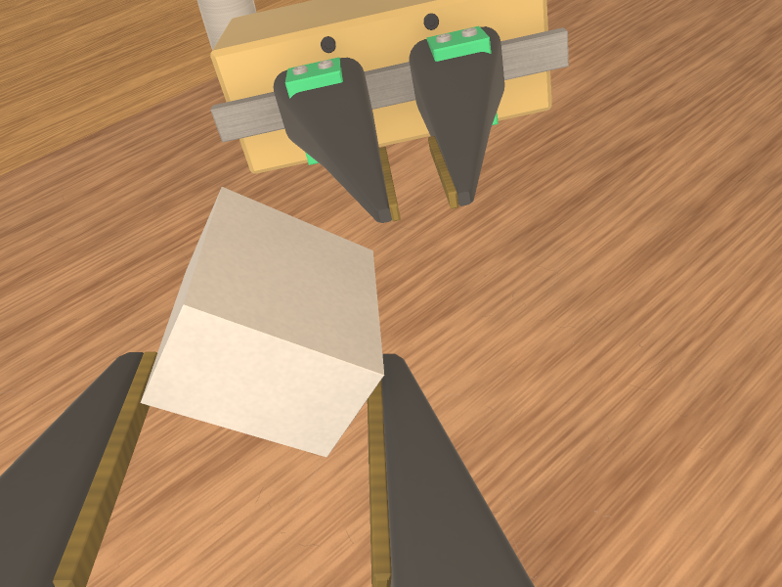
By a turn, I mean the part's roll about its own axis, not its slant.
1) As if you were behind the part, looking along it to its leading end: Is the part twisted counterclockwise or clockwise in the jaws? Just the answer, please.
clockwise
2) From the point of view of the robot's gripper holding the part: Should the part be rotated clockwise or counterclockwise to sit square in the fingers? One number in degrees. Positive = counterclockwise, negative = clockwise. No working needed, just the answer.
+26
